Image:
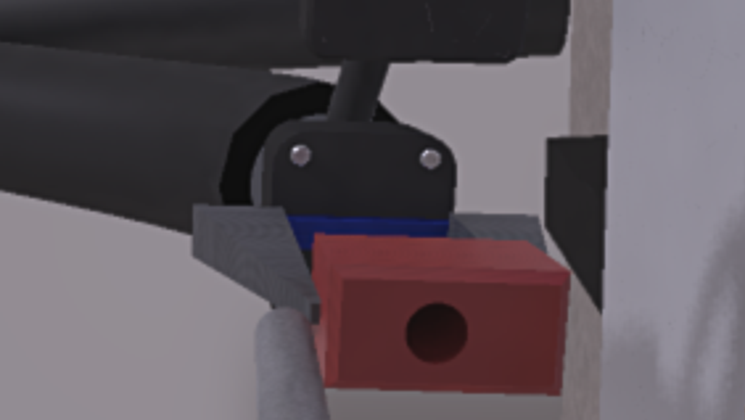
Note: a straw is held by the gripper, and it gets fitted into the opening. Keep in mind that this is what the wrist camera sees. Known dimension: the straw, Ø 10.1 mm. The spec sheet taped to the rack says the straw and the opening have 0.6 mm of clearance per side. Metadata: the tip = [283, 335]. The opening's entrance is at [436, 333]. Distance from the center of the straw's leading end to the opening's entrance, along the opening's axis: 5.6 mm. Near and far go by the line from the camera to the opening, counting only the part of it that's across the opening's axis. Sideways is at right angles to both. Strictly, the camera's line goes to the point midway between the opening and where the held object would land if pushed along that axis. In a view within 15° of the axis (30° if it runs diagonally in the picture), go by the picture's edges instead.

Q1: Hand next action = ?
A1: Swing the straw's tail end 2 degrees to the right, pivoting on its tip. Shift the straw 24.0 mm to the right and 13.7 mm away from the viewer. Then push it straight in.
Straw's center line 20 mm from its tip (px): [287, 368]
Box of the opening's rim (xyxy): [405, 302, 468, 363]
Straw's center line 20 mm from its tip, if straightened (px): [292, 366]
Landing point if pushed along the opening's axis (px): [281, 327]
